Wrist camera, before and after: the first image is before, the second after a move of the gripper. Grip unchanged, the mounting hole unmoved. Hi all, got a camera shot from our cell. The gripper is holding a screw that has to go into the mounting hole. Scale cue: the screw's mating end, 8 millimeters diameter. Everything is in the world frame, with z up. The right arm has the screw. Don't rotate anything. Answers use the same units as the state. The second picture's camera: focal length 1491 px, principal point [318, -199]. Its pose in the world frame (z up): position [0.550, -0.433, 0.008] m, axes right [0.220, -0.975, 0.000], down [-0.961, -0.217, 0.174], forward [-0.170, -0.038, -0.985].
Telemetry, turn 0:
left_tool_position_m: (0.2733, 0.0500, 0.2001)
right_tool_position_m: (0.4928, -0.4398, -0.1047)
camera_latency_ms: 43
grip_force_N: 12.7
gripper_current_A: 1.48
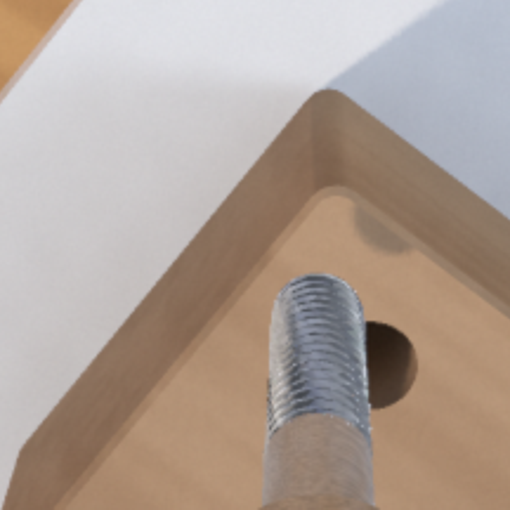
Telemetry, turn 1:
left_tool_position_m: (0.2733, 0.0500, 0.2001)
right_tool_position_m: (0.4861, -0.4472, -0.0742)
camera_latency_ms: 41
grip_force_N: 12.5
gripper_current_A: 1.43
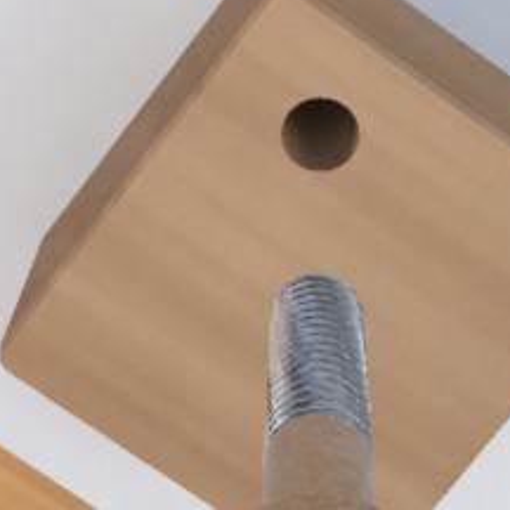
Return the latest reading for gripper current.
1.43 A

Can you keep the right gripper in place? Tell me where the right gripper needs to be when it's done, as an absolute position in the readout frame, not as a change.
(0.4861, -0.4472, -0.0742)

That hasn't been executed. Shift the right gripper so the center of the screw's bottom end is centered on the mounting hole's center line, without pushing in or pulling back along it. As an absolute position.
(0.4862, -0.4475, -0.0742)
